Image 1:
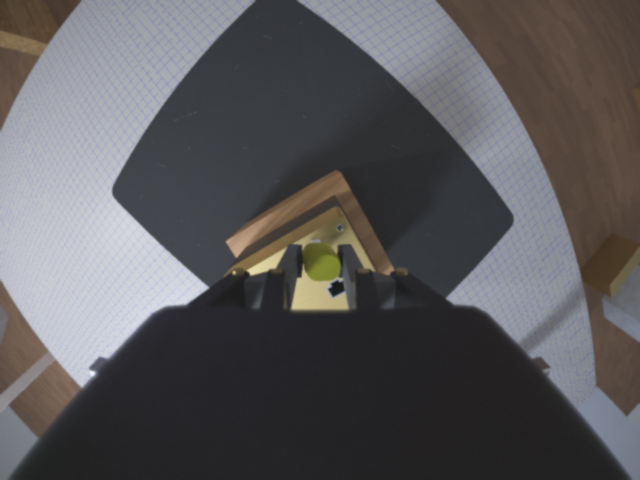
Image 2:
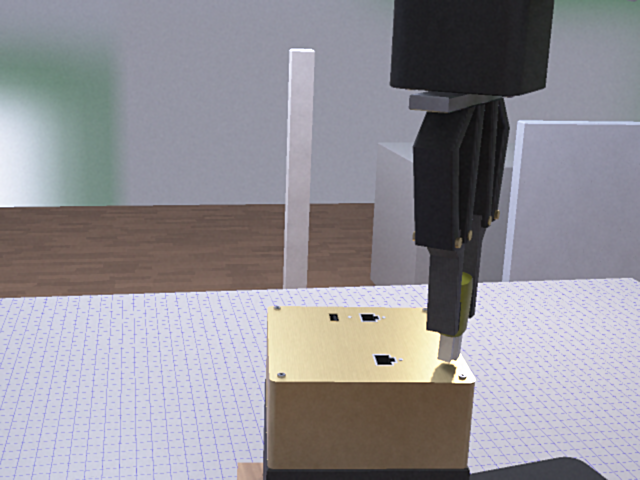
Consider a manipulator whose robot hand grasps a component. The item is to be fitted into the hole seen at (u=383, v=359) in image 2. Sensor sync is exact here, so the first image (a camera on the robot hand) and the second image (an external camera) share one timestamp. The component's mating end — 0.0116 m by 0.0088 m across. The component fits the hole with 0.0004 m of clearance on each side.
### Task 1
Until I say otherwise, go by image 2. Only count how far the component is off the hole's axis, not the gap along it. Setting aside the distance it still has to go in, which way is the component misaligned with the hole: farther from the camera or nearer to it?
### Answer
Farther
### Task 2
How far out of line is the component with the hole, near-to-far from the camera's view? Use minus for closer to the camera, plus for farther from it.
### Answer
+5 mm
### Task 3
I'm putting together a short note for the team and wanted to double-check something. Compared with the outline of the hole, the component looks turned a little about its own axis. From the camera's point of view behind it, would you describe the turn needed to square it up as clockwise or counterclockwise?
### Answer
Counterclockwise
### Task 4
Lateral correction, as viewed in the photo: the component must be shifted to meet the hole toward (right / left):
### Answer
Left
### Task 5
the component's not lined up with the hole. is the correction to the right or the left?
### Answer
to the left
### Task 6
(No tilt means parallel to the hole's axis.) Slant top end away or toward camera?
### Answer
away
